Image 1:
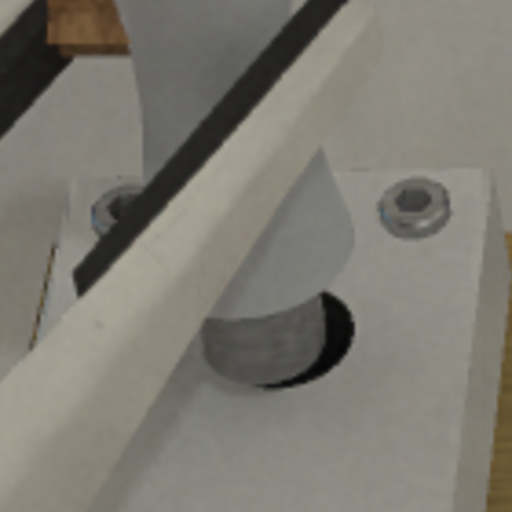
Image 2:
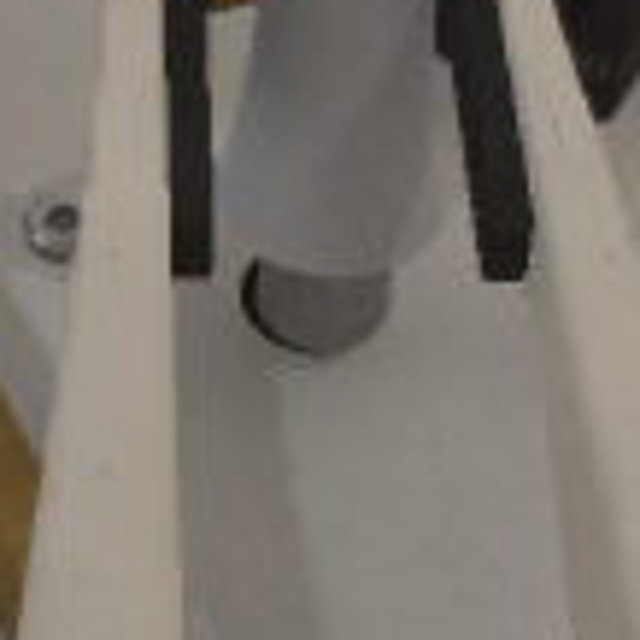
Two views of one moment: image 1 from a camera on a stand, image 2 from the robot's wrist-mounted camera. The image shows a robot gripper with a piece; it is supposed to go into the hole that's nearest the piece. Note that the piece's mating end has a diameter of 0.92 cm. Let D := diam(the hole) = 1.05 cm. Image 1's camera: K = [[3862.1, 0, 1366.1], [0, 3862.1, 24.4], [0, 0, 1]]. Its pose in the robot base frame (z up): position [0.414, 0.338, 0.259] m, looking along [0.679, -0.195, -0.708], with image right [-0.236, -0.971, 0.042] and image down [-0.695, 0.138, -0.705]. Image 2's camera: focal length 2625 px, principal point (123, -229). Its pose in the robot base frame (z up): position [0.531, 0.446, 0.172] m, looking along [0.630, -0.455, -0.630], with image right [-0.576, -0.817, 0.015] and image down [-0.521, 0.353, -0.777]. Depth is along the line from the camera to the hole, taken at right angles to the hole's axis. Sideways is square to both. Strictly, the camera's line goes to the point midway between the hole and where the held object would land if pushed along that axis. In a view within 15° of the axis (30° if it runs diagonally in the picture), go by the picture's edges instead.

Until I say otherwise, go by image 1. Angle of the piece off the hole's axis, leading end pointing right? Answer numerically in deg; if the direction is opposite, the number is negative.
-2.7
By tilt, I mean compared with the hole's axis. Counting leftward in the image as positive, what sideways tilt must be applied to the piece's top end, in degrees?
2.7°
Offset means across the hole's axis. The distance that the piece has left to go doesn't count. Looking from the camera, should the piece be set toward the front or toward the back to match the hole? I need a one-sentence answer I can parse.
It should be set toward the back.
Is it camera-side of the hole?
Yes.
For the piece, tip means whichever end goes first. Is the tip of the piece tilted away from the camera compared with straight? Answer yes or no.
no
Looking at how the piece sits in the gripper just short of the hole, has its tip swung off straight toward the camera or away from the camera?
Its tip has swung 3.0° toward the camera.
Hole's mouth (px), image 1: (285, 336)
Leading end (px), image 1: (265, 343)
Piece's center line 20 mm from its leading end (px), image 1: (231, 153)
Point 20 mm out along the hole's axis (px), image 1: (242, 160)
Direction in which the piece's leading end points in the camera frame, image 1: [-0.07, 0.75, 0.66]
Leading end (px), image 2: (322, 304)
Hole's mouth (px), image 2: (314, 294)
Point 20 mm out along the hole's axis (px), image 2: (332, 95)
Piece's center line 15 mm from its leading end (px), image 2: (335, 143)
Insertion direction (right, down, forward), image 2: [-0.01, 0.78, 0.63]
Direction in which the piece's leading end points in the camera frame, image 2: [-0.01, 0.82, 0.57]
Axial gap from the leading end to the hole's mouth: 2.2 mm
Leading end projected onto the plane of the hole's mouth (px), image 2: (320, 324)
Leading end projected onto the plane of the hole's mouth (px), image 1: (269, 361)
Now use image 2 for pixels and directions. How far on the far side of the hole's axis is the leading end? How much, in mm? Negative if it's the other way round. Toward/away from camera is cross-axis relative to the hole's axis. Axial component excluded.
-2.6
